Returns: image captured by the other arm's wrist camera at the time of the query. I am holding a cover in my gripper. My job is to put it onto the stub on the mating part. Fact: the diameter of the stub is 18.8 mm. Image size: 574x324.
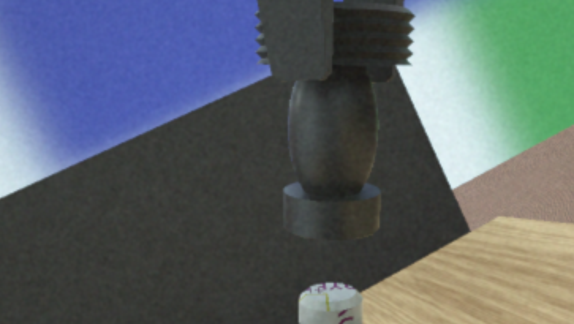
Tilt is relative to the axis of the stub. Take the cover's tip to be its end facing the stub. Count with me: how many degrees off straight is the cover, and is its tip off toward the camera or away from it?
3 degrees, away from the camera.

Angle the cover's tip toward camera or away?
toward

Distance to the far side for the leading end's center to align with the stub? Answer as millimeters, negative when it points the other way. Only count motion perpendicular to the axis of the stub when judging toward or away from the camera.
+0.4

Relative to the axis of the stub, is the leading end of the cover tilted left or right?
left

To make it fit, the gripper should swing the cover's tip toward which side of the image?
Right
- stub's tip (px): (330, 291)
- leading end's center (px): (331, 225)
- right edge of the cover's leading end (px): (378, 226)
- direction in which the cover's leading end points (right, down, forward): [-0.01, 0.97, 0.25]

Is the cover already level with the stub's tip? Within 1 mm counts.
no
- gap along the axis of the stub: 19.9 mm
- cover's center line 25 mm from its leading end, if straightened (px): (329, 137)
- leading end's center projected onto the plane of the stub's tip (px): (332, 292)
